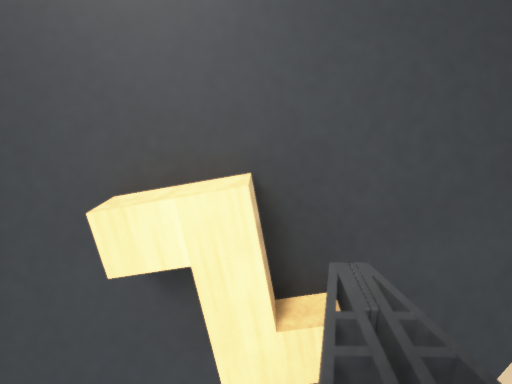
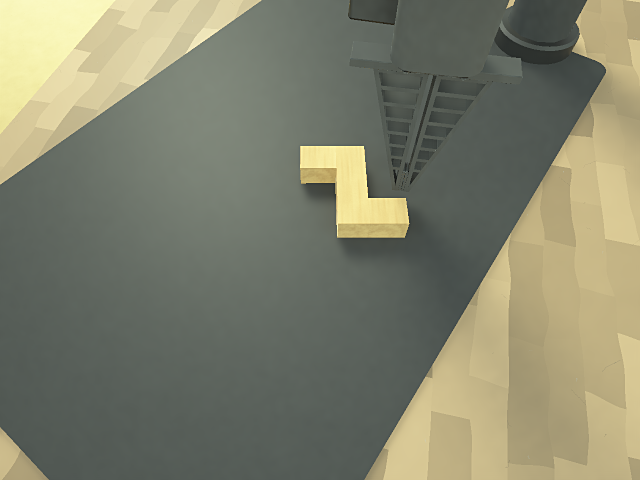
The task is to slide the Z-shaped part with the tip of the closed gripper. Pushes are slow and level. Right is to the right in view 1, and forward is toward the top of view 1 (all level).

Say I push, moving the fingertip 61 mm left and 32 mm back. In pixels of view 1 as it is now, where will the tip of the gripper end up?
(191, 343)

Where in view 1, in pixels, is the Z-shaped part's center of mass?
(237, 284)

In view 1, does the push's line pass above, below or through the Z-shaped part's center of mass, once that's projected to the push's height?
Below it

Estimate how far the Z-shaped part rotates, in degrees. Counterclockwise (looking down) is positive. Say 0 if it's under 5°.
-38

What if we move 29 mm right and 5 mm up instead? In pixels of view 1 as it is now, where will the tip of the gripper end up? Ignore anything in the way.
(433, 282)
